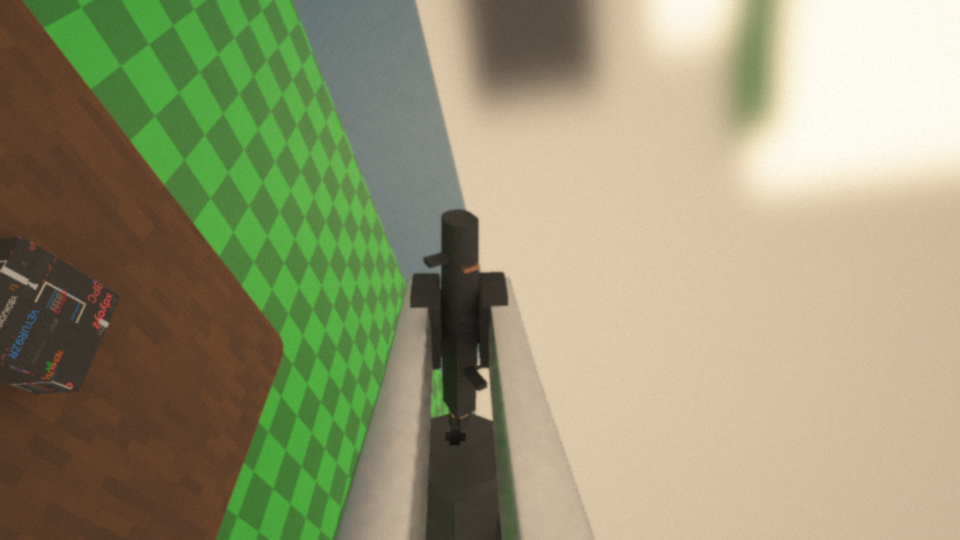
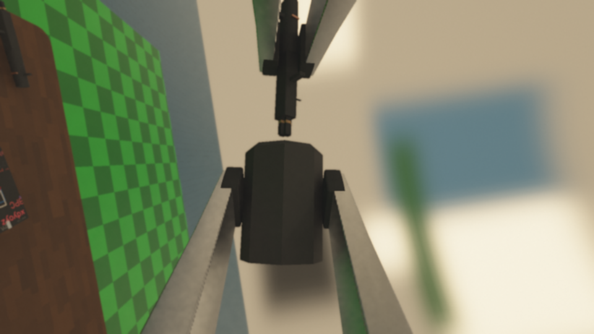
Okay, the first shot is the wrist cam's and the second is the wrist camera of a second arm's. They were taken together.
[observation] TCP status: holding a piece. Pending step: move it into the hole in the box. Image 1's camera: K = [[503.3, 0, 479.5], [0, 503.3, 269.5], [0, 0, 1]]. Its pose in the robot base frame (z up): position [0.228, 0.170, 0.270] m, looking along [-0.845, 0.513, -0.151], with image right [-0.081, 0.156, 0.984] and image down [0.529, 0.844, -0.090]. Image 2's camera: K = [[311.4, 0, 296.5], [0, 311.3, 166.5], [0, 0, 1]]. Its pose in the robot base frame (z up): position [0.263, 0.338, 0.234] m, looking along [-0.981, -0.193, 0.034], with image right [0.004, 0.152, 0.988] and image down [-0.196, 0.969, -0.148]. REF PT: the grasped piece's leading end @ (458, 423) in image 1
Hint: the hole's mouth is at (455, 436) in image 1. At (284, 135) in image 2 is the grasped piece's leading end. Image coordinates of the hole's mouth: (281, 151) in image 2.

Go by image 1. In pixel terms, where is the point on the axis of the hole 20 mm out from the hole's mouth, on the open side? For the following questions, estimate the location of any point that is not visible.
(454, 393)

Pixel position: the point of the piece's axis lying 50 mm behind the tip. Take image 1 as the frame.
(459, 294)

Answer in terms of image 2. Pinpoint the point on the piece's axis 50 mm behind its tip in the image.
(288, 42)

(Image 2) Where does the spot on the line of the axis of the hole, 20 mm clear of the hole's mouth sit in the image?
(282, 112)

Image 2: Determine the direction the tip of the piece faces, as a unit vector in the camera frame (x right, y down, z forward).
[-0.03, 0.98, -0.20]

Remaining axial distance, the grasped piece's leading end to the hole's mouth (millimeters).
8 mm

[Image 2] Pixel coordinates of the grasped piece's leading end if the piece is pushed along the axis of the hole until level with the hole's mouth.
(284, 151)

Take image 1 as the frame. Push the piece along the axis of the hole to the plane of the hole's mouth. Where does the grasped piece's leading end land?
(459, 439)

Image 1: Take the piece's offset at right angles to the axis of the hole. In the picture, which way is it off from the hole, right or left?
right

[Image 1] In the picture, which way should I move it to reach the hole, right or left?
left

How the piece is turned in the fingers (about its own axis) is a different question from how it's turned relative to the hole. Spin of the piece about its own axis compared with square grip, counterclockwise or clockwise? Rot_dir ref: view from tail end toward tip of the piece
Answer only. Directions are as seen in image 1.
counterclockwise

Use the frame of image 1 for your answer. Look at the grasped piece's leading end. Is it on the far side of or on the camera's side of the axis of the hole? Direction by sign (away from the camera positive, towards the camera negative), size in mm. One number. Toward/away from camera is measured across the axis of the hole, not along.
-1

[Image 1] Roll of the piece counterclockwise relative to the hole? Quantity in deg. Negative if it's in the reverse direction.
34

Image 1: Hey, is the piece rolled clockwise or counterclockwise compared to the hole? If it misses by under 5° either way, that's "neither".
counterclockwise

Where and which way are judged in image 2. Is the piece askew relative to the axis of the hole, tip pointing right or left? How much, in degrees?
left, 1°
